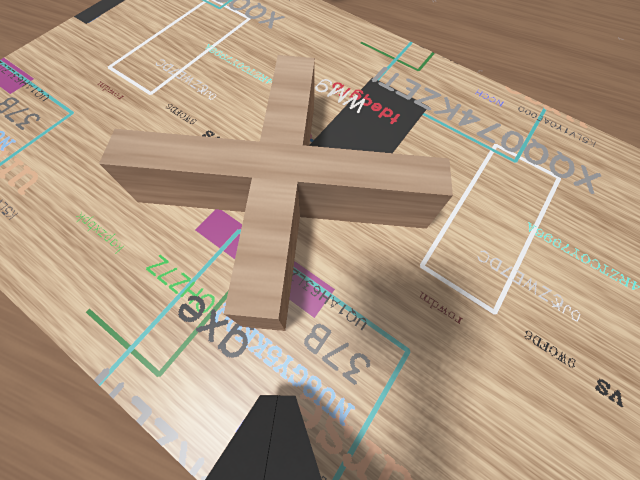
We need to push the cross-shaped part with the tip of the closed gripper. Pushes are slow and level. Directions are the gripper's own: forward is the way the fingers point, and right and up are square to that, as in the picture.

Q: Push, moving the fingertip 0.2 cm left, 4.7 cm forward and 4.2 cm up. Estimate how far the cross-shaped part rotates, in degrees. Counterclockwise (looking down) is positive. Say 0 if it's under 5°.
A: 0

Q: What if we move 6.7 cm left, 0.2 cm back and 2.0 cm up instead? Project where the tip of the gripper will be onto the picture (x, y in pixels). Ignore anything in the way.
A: (42, 360)

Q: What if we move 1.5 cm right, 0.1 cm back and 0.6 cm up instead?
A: (326, 396)
